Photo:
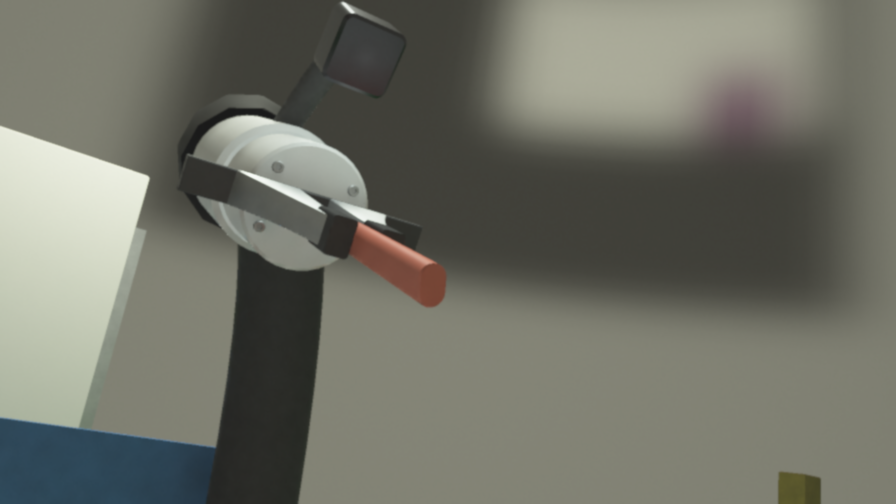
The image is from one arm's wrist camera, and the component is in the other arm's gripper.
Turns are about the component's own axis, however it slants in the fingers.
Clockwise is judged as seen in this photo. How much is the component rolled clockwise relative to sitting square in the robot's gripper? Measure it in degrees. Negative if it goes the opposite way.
-15

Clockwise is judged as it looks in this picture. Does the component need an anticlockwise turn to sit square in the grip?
No

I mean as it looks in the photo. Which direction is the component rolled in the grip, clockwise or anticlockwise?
Anticlockwise

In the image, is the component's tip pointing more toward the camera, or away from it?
Toward
